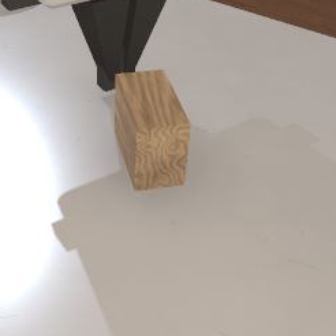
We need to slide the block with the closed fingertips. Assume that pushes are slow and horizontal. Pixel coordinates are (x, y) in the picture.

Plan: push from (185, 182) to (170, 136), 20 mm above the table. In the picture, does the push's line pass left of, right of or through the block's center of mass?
Right of it

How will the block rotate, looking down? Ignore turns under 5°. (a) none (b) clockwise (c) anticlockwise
c
